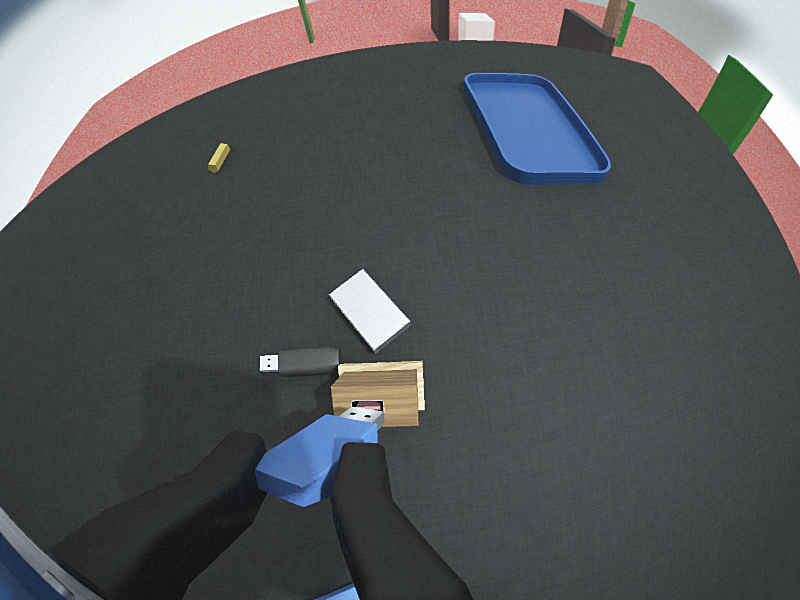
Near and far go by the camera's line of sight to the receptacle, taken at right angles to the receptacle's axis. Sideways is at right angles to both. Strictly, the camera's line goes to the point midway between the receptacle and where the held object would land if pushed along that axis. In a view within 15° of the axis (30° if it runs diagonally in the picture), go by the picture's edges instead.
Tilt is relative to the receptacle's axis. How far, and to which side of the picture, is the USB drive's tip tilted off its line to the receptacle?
14° to the right
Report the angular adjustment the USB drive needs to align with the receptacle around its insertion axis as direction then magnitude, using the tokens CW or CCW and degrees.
CCW 3
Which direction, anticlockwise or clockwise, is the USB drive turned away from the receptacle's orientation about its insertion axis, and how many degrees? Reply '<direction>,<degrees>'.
clockwise,3
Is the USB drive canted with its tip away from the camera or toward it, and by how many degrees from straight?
Tip toward the camera, 7°
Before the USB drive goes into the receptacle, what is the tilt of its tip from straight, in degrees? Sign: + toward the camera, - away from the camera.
+7°
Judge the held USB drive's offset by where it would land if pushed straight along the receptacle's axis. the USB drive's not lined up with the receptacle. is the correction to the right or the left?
to the left
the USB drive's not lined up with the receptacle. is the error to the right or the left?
to the right
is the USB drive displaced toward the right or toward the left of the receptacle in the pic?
toward the right
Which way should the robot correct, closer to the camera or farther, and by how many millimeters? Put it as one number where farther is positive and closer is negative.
+5 mm
